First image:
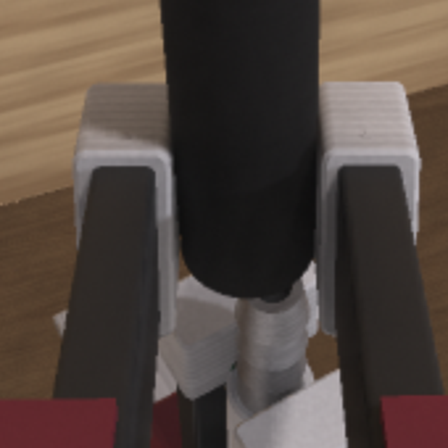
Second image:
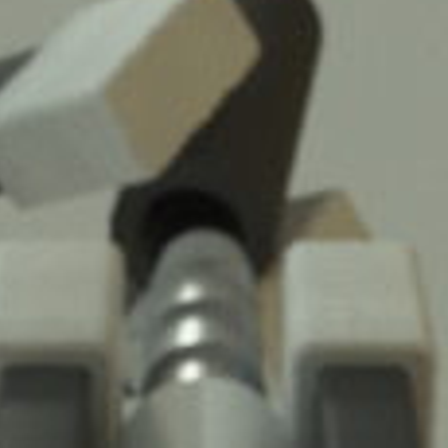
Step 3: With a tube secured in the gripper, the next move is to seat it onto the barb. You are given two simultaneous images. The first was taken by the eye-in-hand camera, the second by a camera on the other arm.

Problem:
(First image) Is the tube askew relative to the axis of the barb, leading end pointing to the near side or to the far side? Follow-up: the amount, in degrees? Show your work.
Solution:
Leading end at (248, 244)
30 mm back along its center line: (242, 61)
If it were straight, that would be at (247, 97)
The difference has a component of 37.0 px to the far side
At about 8.66 px/mm, that's 37.0 / 8.66 = 4.3 mm
Its rear end leans asin(4.3 / 30) = 8° that way, so its leading end points to the near side
So: Near side, 8°
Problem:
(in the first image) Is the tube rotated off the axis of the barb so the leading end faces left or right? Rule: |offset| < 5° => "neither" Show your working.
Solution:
Leading end at (248, 244)
30 mm back along its center line: (242, 61)
If it were straight, that would be at (247, 97)
The difference has a component of 6.5 px left
At about 10.38 px/mm, that's 6.5 / 10.38 = 0.6 mm
Its rear end leans asin(0.6 / 30) = 1° that way, so its leading end points right
So: neither
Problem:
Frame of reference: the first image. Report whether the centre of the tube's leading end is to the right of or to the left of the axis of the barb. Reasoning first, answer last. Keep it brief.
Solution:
Leading end at (248, 244), barb at (272, 285)
Gap along the axis ≈ 16.3 mm
Pushed straight on, it lands at (248, 308)
Its miss has a component of 24.0 px left
Scale that way ≈ 8.37 px/mm
Offset = 24.0 / 8.37 = 2.9 mm
So: Left
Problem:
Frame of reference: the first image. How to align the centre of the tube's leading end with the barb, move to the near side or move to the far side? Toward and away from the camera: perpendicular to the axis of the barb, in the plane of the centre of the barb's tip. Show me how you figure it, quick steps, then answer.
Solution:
The first image: leading end at (248, 244), barb at (272, 285)
The second image: leading end at (191, 236), barb at (203, 272)
Let g be the gap along the axis, d the offset away from the first image's camera, and s the offset to the right in the first image
s ≈ -2.9 mm
In the first image it looks 4.5 mm out along the axis: 0.44 g + 0.9 d + 0.01 s = 4.5
In the second image it looks -1.1 mm across the axis (right is positive): 0.86 d - 0.51 s = -1.1
Solving: g = 16.4 mm, d = -3.0 mm
So: Far side
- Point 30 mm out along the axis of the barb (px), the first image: (275, 157)
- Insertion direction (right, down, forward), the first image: [0.00, 0.54, 0.84]
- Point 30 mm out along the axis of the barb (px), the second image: (203, 138)
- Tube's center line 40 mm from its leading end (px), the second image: (244, 61)
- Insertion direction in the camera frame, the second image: [0.00, 0.41, -0.91]
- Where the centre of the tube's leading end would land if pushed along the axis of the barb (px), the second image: (190, 316)
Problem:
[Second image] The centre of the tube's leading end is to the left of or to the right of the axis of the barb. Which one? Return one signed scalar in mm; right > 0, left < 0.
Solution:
-1.1
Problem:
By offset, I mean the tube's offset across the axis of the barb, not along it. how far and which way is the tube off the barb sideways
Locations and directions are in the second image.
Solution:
1.1 mm left
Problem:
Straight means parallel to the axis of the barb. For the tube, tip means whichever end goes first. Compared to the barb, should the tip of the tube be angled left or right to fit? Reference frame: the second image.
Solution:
Right.
